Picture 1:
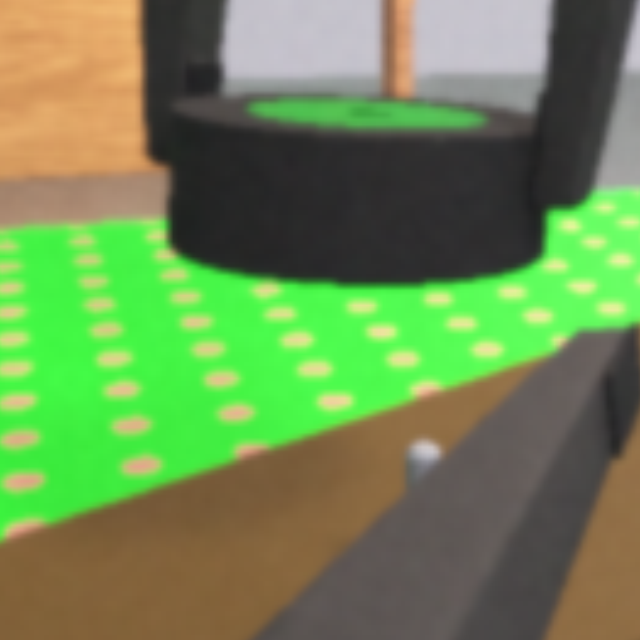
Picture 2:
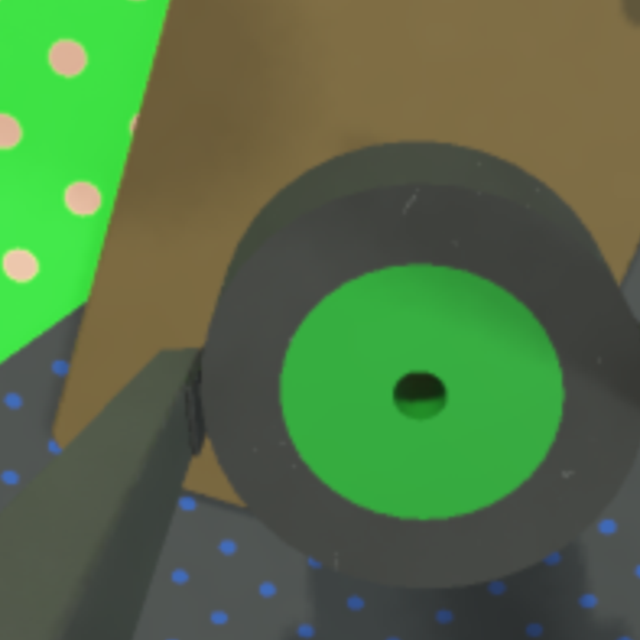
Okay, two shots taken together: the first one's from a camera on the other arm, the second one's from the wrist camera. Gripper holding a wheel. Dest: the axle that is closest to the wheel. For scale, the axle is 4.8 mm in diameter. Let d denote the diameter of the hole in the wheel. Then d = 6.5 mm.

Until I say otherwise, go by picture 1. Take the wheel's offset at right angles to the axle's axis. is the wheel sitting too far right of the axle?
no
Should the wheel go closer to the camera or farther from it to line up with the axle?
Closer
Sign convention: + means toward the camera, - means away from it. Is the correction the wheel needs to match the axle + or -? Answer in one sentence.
The correction is +.
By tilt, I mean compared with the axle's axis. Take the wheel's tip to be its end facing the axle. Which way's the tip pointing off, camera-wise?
Toward the camera.
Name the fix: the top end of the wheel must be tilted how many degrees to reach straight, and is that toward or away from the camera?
4 degrees toward the camera
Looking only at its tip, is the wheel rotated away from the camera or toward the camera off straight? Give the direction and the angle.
Toward the camera, 4°
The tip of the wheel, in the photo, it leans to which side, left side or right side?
left
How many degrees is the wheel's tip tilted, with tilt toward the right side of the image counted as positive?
-2°
